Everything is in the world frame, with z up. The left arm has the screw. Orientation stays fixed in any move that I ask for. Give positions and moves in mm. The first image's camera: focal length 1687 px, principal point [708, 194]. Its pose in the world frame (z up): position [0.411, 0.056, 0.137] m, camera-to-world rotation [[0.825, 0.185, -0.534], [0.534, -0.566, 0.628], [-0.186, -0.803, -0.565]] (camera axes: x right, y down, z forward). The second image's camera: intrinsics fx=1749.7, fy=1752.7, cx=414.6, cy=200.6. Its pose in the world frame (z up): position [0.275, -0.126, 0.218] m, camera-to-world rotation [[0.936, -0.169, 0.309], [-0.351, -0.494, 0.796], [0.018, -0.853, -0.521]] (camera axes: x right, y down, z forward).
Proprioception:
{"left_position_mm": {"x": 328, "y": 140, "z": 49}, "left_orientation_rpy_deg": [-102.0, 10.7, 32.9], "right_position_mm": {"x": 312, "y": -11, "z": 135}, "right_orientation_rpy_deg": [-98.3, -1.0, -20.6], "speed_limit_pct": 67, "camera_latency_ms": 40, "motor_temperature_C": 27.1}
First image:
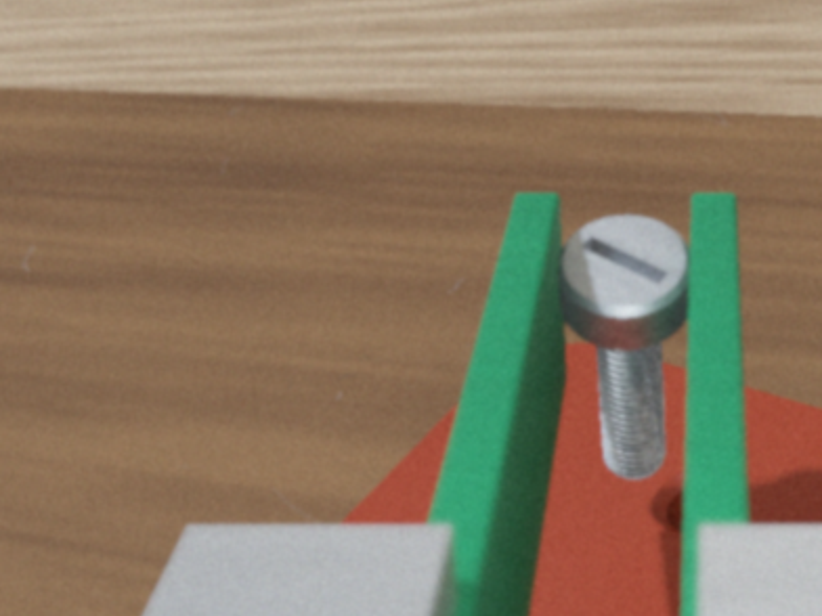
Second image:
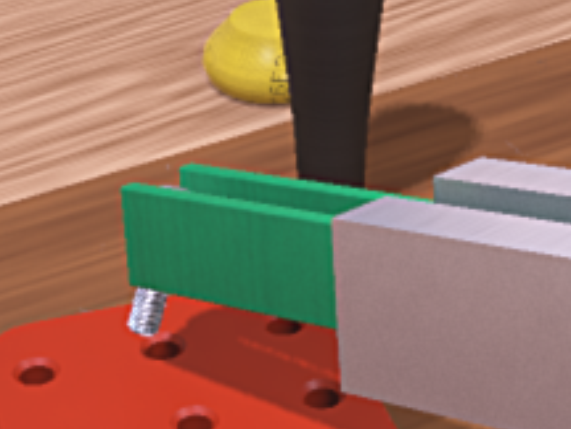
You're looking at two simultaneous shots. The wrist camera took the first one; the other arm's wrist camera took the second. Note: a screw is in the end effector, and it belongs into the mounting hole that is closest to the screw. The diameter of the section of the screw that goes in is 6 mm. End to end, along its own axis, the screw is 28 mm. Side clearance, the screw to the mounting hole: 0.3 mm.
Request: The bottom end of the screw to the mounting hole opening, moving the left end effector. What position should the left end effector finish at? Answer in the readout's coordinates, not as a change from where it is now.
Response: {"x": 332, "y": 143, "z": 42}

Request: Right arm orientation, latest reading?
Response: [-98.3, -1.0, -20.6]
